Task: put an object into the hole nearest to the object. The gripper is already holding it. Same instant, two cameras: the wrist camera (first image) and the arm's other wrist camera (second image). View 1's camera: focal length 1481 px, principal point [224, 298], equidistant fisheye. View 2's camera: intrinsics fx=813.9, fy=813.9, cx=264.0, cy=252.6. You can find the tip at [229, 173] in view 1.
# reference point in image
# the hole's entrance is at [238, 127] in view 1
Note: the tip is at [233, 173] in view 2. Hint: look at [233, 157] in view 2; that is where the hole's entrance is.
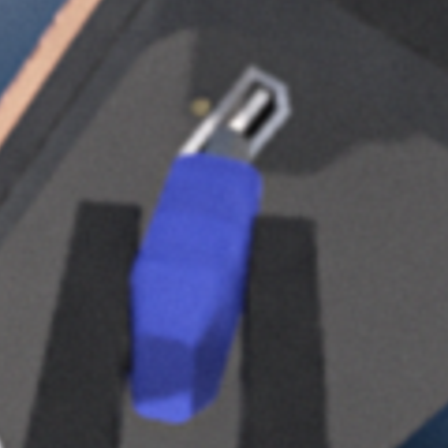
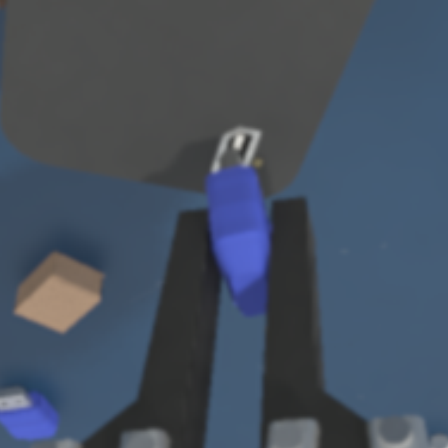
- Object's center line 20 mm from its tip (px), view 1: [191, 289]
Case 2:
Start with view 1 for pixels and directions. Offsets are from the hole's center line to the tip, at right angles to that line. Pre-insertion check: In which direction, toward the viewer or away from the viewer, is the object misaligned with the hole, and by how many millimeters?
Away from the viewer, 1.6 mm
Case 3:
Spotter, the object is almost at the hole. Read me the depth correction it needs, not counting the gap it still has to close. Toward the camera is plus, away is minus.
+1.6 mm
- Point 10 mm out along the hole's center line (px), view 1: [230, 180]
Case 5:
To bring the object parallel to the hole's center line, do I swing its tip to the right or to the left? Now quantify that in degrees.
6° left
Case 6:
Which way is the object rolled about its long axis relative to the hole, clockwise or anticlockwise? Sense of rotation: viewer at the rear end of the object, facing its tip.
Anticlockwise
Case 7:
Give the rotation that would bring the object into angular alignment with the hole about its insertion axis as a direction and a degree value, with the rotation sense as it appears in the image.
clockwise 28 deg
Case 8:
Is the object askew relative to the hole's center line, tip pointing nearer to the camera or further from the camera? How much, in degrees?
1° nearer
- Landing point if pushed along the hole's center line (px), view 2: [233, 151]
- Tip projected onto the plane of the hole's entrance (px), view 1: [234, 138]
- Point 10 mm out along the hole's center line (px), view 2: [234, 190]
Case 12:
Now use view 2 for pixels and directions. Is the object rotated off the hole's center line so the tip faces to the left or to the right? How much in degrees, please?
6° left
